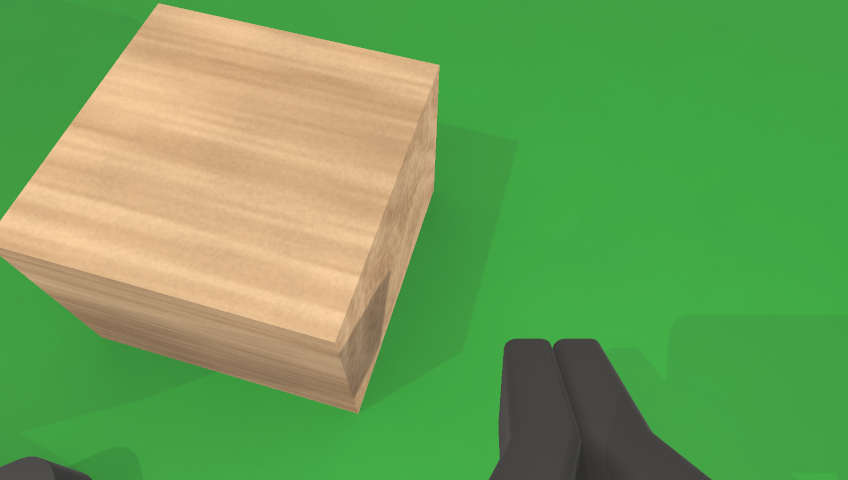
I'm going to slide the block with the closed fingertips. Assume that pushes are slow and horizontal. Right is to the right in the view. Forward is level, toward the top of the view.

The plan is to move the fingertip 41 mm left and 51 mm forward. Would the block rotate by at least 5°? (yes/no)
yes

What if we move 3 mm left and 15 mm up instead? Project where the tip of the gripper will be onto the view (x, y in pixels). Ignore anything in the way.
(545, 361)

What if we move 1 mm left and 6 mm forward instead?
(539, 355)

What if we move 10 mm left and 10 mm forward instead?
(491, 334)
